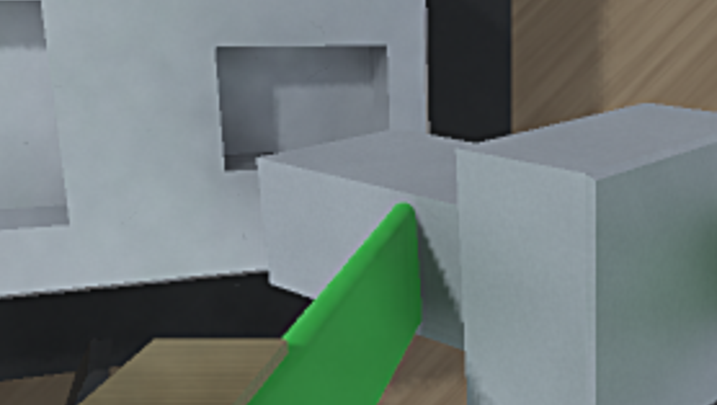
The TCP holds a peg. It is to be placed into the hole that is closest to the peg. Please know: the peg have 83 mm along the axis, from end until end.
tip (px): (336, 202)
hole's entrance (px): (307, 107)
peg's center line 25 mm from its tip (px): (423, 225)
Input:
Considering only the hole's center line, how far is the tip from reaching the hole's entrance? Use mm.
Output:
Can't tell exactly when looking along the axis: probably 6 to 29 mm. A look from the side would help.
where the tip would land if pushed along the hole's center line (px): (320, 183)
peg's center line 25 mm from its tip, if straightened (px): (362, 236)
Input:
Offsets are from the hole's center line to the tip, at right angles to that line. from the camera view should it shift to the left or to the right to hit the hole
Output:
to the left
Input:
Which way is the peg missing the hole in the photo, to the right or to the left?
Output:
It's missing it to the right.
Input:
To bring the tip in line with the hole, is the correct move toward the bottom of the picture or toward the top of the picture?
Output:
up
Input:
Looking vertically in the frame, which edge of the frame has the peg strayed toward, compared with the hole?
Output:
The bottom edge
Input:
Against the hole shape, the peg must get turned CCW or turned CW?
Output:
CW
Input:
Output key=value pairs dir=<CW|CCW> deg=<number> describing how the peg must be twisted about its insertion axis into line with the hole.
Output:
dir=CW deg=2
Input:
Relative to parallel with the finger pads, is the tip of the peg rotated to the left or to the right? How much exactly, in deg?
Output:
54° left
